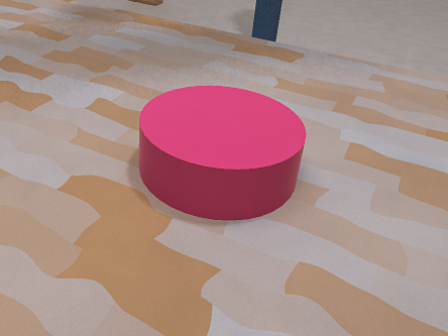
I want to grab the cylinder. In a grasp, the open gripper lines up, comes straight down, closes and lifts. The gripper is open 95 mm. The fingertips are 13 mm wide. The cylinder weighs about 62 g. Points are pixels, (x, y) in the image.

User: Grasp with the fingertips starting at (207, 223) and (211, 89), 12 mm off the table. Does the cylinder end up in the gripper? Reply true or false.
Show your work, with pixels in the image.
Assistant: Way in: clear.
The fingers overlap it by 9 mm from their tips.
Width at the pads: 63 mm
Once gripped, the pads press on it head-on.
Weight: about 62 g
Center of mass: (219, 144), 4 mm horizontally from the middle of where it's gripped
The pads can hold that.
Answer: true
